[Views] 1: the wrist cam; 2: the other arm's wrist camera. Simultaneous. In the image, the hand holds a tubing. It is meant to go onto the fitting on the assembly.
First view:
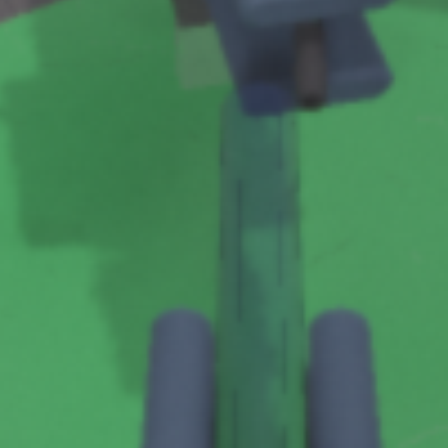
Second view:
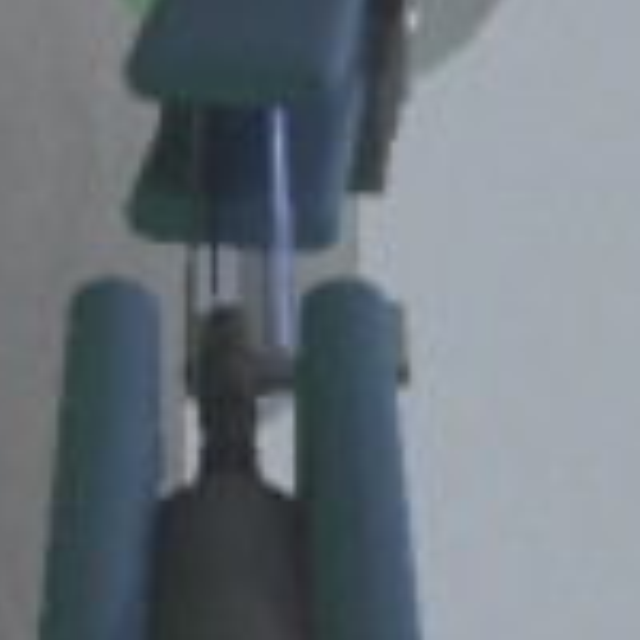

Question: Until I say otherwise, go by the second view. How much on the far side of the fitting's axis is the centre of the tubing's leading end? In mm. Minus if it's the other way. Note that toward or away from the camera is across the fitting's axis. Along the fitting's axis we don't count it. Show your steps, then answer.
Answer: The second view: leading end at [242, 380], fitting at [227, 323]
The first view: leading end at [259, 109], fitting at [312, 102]
Let g be the gap along the axis, d the offset away from the second view's camera, and s the offset to the right in the second view
s ≈ 1.1 mm
In the second view it looks -4.4 mm out along the axis: 0.52 g - 0.85 d + 0.01 s = -4.4
In the first view it looks 0.6 mm out along the axis: 0.68 g - 0.05 d - 0.73 s = 0.6
Solving: g = 2.6 mm, d = 6.8 mm
Final answer: 6.8
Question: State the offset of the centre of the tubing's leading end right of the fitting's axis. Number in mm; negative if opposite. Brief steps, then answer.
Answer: Leading end at [242, 380], fitting at [227, 323]
Gap along the axis ≈ 2.5 mm
Pushed straight on, it lands at [242, 397]
Its miss has a component of 13.9 px right
Scale that way ≈ 12.95 px/mm
Offset = 13.9 / 12.95 = 1.1 mm
Final answer: 1.1
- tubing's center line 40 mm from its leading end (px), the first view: [260, 381]
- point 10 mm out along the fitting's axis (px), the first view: [315, 159]
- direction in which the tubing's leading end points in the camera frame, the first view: [0.00, -0.65, 0.76]
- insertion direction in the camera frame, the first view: [0.00, -0.65, 0.76]
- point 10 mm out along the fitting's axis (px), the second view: [227, 257]
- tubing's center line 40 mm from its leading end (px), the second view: [238, 150]
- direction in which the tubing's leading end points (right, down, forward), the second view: [0.00, 0.34, -0.94]
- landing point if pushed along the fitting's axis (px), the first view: [259, 95]
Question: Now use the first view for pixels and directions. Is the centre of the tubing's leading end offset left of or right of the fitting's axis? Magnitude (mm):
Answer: left, 6.6 mm
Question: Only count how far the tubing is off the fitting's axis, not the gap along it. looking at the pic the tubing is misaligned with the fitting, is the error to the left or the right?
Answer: to the left
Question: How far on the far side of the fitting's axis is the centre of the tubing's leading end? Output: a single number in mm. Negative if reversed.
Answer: -1.4
